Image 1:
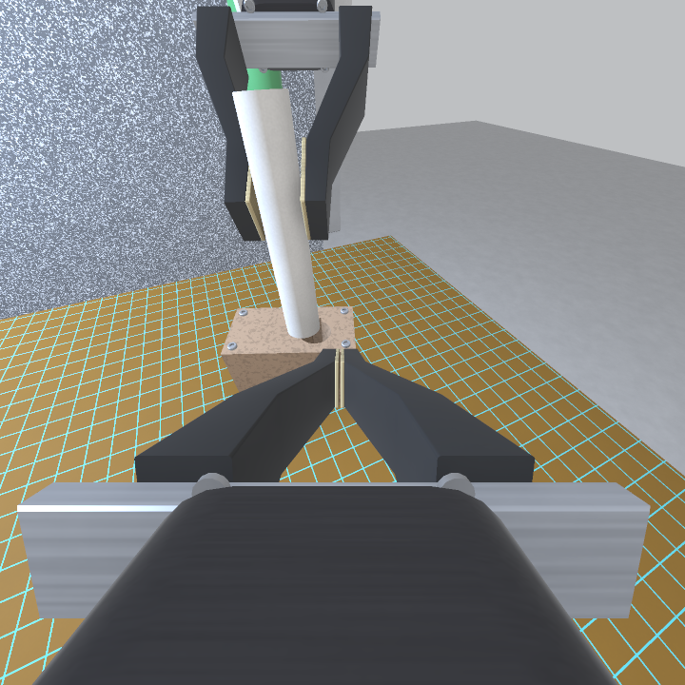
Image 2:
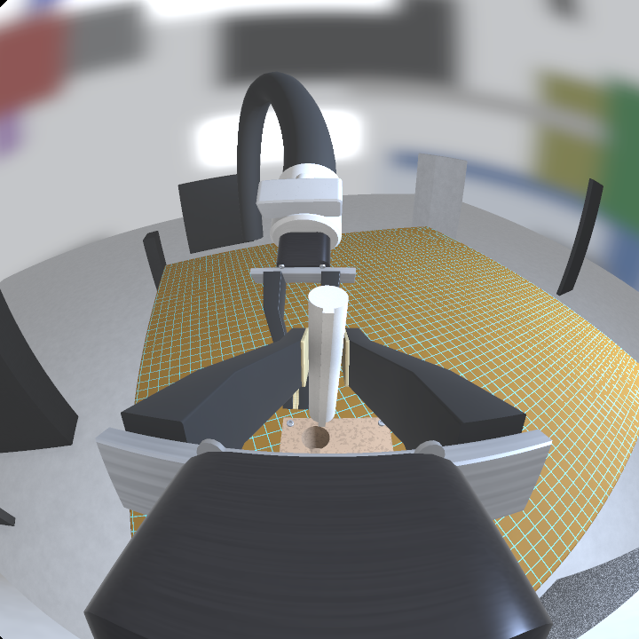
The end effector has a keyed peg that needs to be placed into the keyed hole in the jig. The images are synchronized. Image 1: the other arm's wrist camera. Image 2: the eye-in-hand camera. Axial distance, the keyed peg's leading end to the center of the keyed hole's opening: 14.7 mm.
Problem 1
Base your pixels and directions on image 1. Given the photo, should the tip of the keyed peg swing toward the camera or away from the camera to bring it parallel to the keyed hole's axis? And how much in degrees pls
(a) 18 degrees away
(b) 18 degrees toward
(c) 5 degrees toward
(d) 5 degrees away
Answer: d
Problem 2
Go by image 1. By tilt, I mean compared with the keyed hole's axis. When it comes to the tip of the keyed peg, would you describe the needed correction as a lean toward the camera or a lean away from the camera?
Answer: Away
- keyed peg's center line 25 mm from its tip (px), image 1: (296,287)
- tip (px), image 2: (322,411)
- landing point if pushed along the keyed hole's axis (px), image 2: (322,423)
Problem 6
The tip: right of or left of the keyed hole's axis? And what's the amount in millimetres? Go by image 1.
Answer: 6.2 mm left
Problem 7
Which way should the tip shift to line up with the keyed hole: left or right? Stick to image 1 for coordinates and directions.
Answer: right
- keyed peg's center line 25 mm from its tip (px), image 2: (323,390)
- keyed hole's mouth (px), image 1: (315,331)
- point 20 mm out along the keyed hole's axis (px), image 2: (314,421)
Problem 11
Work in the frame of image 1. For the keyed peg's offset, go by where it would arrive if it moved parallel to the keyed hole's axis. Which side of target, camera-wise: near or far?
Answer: Near.
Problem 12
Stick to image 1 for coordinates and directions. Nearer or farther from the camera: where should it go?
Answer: farther
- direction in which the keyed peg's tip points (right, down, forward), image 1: [0.05, 0.75, 0.66]
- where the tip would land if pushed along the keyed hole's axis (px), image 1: (306,346)
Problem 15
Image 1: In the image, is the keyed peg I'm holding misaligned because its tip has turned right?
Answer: Yes
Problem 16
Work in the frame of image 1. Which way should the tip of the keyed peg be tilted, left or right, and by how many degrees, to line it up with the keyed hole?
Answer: Left, 2 degrees
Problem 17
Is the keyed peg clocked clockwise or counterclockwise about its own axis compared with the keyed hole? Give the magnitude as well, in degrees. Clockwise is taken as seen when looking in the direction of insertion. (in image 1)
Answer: 0 degrees
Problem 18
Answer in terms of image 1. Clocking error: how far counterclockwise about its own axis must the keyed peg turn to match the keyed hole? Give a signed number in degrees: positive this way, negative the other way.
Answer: 0
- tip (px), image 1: (303,327)
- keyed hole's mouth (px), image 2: (315,437)
